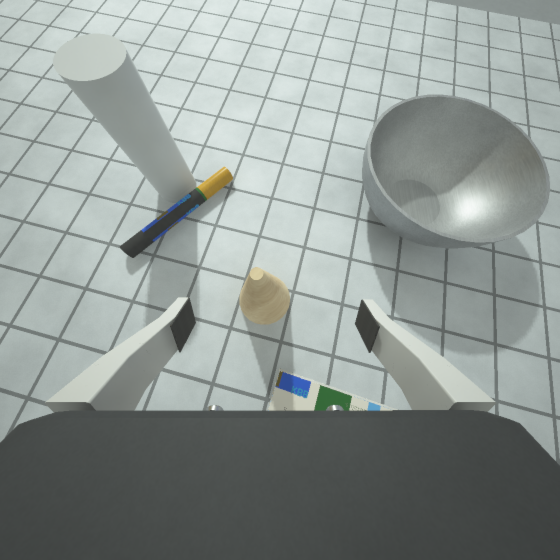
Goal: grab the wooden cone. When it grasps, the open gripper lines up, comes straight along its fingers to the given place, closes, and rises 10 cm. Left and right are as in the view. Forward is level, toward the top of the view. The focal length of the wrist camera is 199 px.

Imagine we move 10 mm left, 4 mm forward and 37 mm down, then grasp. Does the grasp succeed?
No

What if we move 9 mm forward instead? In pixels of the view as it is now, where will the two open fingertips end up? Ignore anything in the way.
(194, 295) and (356, 297)

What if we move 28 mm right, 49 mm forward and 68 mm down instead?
(254, 269) and (353, 270)

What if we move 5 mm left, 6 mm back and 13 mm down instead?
(192, 321) and (344, 322)
